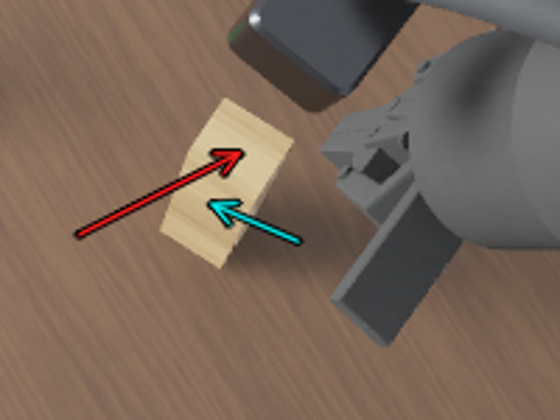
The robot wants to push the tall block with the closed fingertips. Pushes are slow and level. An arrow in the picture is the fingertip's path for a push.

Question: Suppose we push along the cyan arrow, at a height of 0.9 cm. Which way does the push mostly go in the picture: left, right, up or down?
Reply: left

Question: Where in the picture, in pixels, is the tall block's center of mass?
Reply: (222, 188)

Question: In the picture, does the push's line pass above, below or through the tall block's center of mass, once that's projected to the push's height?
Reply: Above it

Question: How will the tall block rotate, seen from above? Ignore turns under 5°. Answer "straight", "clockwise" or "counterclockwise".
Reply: counterclockwise
